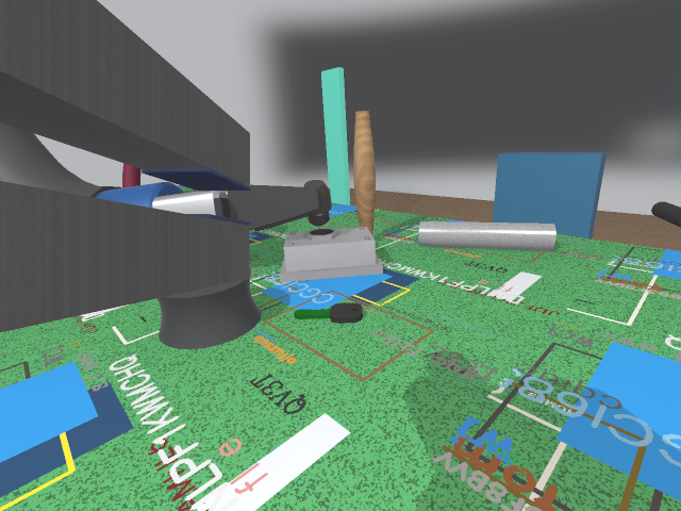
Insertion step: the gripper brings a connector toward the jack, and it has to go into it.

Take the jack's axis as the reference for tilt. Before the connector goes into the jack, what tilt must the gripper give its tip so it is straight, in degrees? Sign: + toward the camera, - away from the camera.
+15°
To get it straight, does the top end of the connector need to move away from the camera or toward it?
Away
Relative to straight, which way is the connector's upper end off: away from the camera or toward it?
Its upper end is off toward the camera.
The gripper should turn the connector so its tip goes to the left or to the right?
So the tip goes to the left.
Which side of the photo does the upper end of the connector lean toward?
The left.
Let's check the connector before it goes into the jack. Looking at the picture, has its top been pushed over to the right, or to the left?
Left
